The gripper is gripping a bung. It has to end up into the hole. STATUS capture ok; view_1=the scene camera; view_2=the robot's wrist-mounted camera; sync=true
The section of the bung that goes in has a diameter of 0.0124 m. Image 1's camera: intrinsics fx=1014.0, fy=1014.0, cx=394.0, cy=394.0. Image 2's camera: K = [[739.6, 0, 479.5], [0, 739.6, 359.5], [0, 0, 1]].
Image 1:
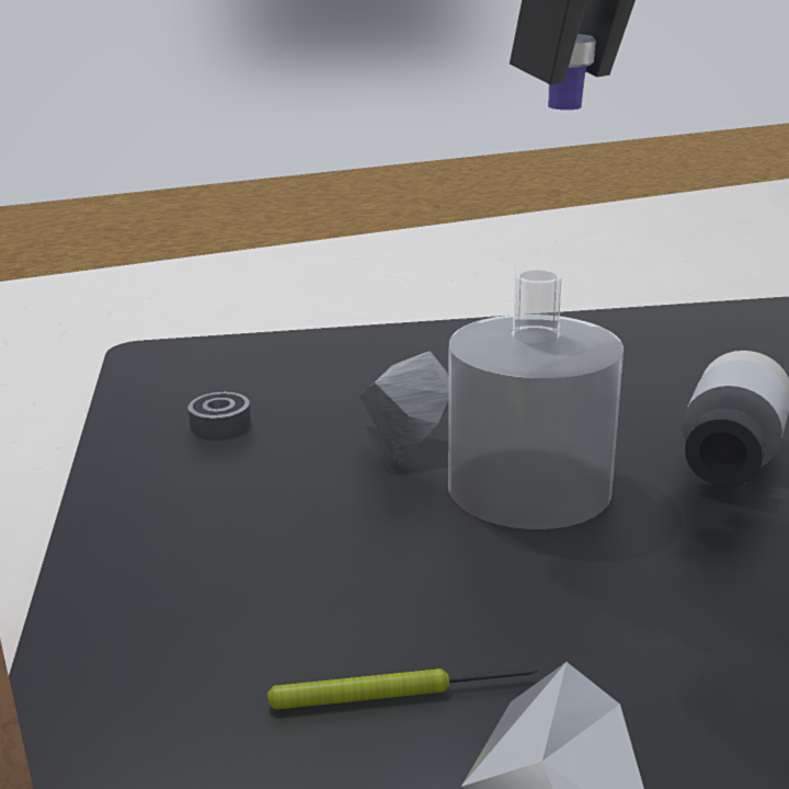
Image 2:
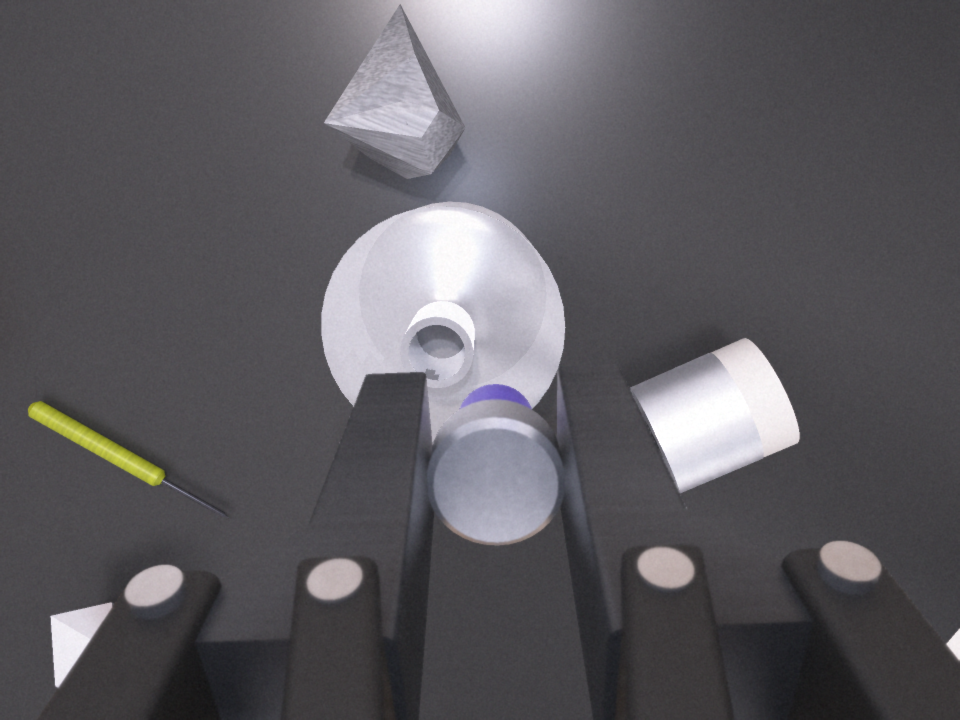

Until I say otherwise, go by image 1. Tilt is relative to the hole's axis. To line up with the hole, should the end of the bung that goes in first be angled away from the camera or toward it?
toward

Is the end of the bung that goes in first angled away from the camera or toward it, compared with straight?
away

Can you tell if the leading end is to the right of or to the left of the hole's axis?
Right

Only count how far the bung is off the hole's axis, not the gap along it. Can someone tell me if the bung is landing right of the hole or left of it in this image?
It's landing right of it.

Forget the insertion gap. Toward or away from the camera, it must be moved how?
Toward the camera

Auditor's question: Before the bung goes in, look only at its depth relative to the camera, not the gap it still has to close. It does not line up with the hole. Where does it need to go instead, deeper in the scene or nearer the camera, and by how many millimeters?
Nearer the camera, 11.3 mm

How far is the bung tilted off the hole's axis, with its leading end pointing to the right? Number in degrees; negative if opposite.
-1
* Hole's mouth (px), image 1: (538, 275)
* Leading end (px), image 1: (564, 106)
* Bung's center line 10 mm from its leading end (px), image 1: (566, 77)
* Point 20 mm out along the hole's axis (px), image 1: (540, 222)
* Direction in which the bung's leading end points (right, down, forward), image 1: [0.00, 0.89, 0.45]
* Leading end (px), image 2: (495, 420)
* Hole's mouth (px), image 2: (436, 352)
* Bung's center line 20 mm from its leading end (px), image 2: (495, 474)
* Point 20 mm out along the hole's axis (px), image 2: (430, 374)
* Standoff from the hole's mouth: 58.5 mm
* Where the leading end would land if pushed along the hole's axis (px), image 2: (491, 342)
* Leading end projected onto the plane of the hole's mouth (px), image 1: (556, 267)

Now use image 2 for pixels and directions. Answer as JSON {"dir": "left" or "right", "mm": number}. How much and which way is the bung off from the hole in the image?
{"dir": "right", "mm": 12.8}

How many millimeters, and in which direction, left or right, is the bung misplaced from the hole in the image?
12.8 mm, right
